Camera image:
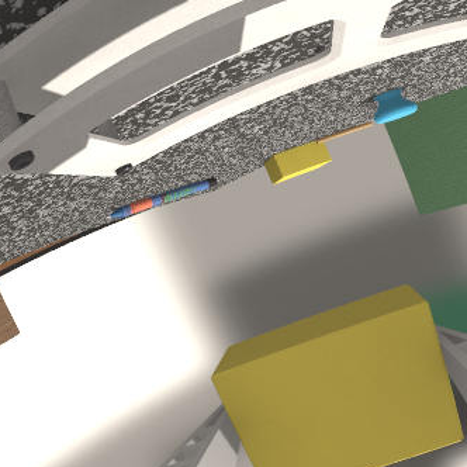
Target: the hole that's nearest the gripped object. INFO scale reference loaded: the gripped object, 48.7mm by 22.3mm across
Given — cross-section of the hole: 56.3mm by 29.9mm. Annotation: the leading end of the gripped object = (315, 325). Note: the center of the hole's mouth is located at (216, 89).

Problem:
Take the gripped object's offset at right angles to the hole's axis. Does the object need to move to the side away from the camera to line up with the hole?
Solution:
Yes
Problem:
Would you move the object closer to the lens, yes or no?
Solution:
No
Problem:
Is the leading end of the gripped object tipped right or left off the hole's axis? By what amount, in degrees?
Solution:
2° right
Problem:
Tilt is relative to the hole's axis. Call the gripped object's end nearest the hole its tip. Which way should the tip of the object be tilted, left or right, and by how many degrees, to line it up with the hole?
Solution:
Left, 2 degrees
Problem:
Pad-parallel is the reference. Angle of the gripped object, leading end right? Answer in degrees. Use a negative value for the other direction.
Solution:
0
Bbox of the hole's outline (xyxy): [79, 19, 337, 151]
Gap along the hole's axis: 59.0 mm
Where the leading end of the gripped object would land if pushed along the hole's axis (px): (211, 86)
